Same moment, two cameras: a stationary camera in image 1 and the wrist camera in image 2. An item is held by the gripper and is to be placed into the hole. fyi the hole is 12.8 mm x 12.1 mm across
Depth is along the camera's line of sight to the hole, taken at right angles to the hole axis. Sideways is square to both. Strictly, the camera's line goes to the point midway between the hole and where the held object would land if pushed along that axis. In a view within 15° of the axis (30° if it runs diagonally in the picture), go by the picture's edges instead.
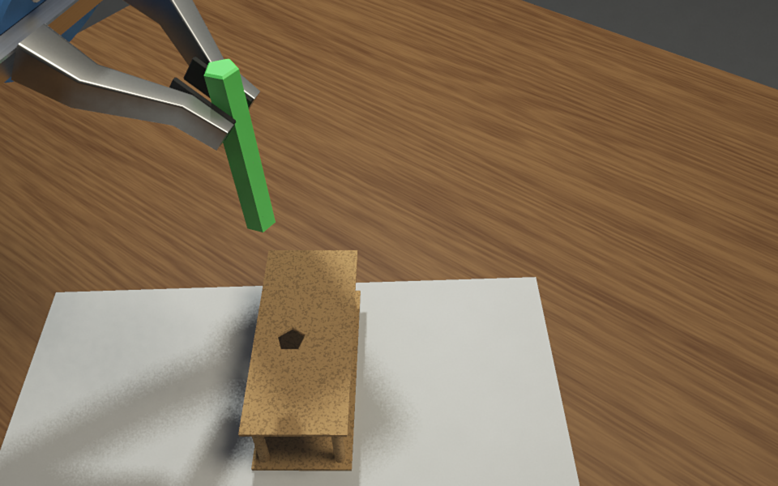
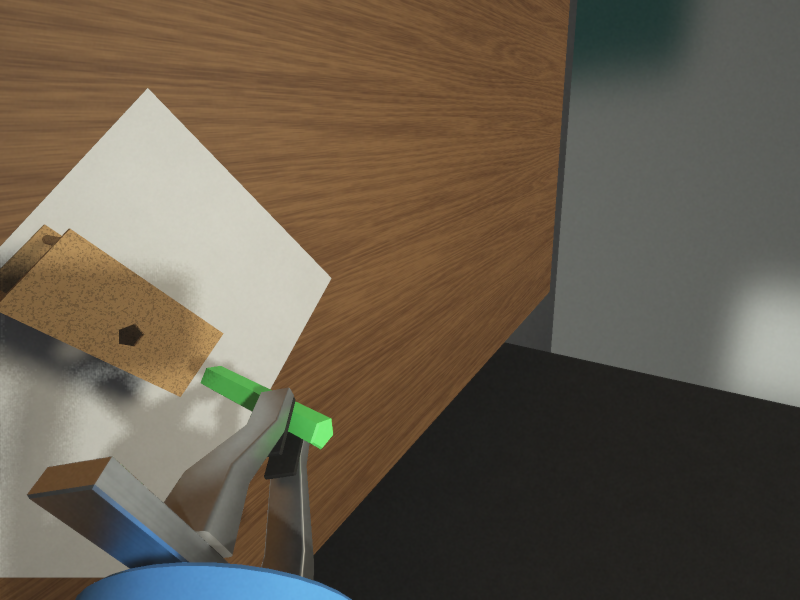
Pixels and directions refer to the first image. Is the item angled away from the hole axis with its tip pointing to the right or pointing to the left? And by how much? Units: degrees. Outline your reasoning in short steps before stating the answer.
Tip at (261, 223)
50 mm back along its center line: (233, 119)
If it were straight, that would be at (238, 120)
The difference has a component of 4.4 px to the left
At about 3.07 px/mm, that's 4.4 / 3.07 = 1.4 mm
Its rear end leans asin(1.4 / 50) = 2° that way, so its tip points to the right
=> Right, 2°
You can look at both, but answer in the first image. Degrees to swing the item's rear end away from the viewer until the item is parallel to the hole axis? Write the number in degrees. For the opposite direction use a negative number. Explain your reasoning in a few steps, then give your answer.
If it were straight, the item would be seen about 44° from end-on
It's seen about 45° from end-on
Its rear end leans 45 - 44 = 1° away from the viewer, so its tip points toward the viewer
=> -1
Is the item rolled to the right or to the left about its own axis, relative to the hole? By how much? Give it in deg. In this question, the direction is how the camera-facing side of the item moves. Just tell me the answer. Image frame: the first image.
Left, 20°
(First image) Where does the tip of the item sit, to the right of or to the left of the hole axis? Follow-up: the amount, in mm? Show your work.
Tip at (261, 223), hole at (290, 338)
Gap along the axis ≈ 78.9 mm
Pushed straight in, it lands at (286, 339)
Its miss has a component of 4.2 px to the left
Scale that way ≈ 2.18 px/mm
Offset = 4.2 / 2.18 = 1.9 mm
=> Left, 1.9 mm
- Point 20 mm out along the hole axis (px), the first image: (285, 313)
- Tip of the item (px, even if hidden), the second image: (211, 376)
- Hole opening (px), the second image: (130, 335)
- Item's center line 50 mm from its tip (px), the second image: (285, 414)
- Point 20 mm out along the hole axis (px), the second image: (148, 343)
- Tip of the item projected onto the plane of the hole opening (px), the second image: (128, 339)
